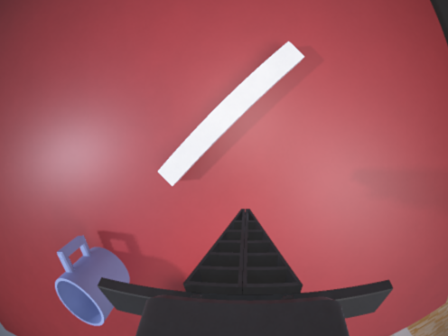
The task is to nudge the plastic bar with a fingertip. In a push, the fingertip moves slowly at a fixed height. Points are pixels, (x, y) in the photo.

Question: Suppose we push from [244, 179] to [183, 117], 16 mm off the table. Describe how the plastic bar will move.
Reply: It slides, and turns clockwise by about 25° (seen from above).
